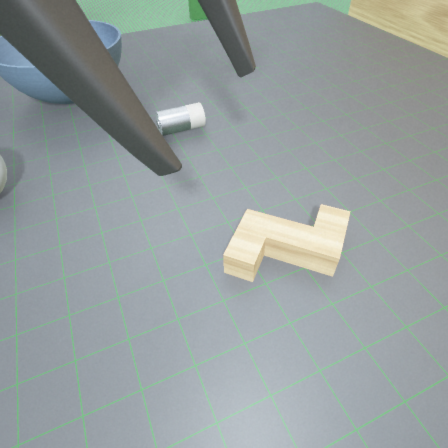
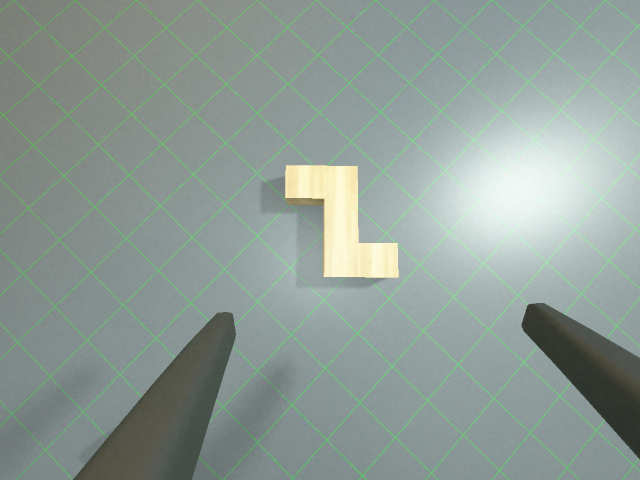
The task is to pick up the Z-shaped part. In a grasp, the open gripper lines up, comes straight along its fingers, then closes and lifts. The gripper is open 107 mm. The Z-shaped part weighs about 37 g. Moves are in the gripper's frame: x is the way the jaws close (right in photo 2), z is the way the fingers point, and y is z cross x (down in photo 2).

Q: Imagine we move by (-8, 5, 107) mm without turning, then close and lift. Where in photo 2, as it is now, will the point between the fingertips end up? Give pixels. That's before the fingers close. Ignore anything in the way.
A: (336, 226)

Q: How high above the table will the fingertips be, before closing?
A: 14 mm

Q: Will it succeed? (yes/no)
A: yes

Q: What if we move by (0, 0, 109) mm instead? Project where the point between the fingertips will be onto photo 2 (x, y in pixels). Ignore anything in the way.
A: (347, 218)

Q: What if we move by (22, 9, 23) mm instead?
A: (418, 302)

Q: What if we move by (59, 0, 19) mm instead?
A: (508, 287)

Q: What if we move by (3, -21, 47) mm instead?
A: (370, 221)
